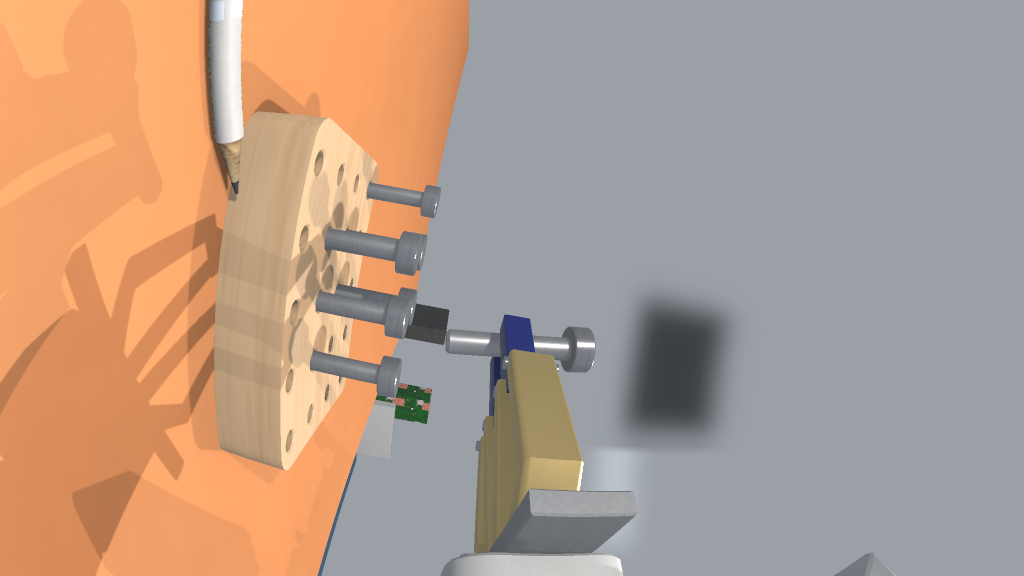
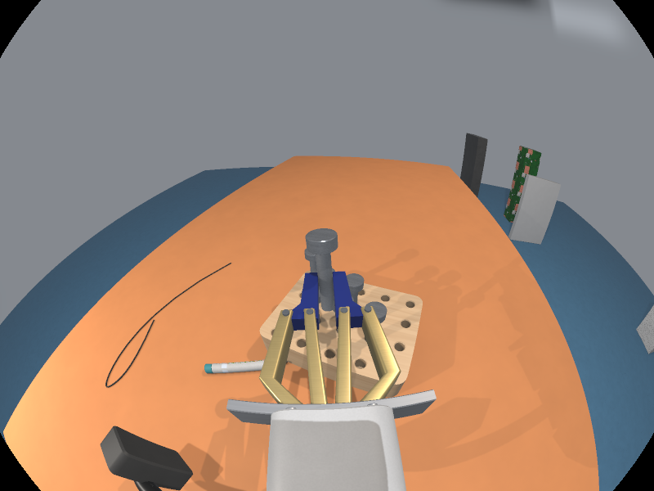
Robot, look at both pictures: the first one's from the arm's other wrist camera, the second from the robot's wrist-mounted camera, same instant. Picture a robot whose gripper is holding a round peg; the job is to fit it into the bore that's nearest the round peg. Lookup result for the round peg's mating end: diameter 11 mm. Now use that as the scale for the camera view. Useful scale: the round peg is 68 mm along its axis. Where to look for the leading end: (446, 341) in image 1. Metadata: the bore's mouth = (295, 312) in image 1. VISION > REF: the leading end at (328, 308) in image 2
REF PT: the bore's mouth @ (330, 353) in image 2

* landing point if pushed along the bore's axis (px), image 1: (297, 310)
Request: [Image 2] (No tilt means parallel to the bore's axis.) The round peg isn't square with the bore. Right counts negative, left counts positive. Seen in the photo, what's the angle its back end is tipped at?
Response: 2.4°
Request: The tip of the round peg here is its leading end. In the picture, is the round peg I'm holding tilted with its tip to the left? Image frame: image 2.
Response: No
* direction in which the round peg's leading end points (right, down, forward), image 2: [0.07, 0.89, 0.46]
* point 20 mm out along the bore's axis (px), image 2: (329, 343)
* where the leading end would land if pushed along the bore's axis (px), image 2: (330, 351)
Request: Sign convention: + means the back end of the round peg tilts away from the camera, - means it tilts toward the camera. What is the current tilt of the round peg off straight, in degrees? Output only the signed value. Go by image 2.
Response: +5.6
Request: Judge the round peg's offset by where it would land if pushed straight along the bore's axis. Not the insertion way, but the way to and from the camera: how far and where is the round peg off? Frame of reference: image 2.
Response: 1.6 mm too far from the camera
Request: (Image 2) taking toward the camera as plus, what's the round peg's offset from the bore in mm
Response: -1.6 mm
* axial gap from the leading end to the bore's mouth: 71.3 mm
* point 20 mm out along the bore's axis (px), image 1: (335, 321)
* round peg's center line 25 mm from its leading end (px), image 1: (500, 345)
